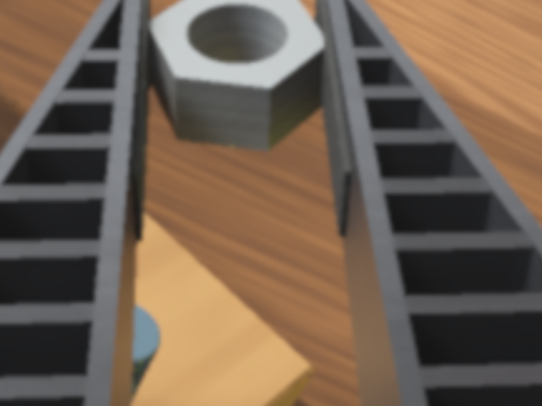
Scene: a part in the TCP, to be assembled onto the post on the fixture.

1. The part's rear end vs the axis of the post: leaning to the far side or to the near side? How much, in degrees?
7° to the near side
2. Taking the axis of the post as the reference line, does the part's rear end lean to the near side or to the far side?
Near side
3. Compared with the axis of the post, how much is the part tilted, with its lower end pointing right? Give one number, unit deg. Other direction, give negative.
19
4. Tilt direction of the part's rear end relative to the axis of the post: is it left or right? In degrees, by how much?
19° left
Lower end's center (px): (236, 97)
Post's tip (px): (124, 329)
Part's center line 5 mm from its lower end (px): (237, 60)
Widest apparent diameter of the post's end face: 77 px
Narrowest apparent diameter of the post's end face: 58 px
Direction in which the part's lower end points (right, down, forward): [-0.03, 0.78, 0.62]
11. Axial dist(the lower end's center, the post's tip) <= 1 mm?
No
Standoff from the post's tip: 39 mm
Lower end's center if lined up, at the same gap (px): (236, 93)
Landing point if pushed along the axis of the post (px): (124, 333)
